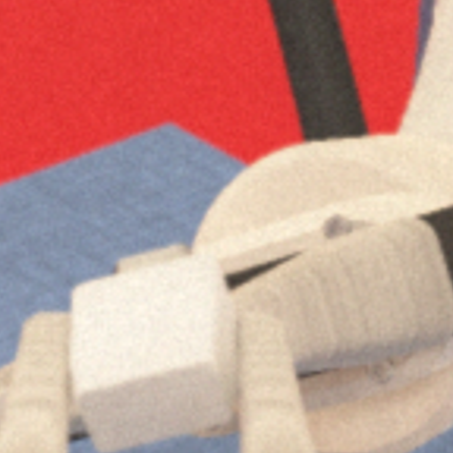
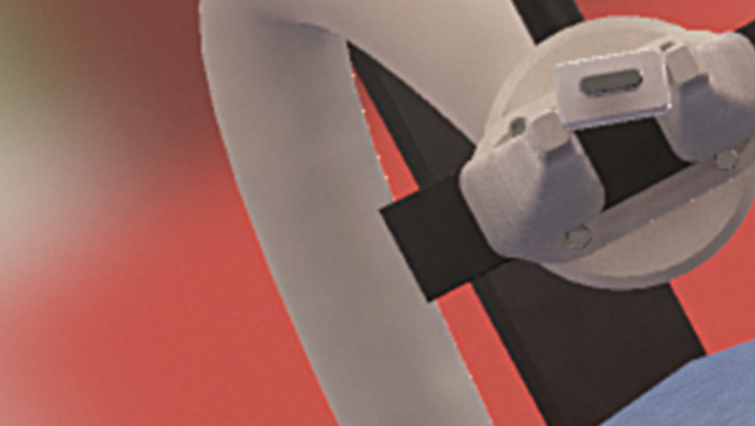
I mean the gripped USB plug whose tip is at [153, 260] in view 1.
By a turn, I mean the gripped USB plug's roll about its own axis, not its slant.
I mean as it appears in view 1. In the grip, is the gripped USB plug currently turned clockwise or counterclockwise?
Counterclockwise
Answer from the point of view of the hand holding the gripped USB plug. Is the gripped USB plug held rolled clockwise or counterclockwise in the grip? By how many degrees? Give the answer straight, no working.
Counterclockwise, 18 degrees
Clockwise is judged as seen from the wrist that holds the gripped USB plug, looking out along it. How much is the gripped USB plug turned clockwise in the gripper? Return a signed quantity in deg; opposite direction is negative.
-18
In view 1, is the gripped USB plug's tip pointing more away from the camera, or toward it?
Away
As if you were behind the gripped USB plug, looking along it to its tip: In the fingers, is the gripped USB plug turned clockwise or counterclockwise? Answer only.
Counterclockwise
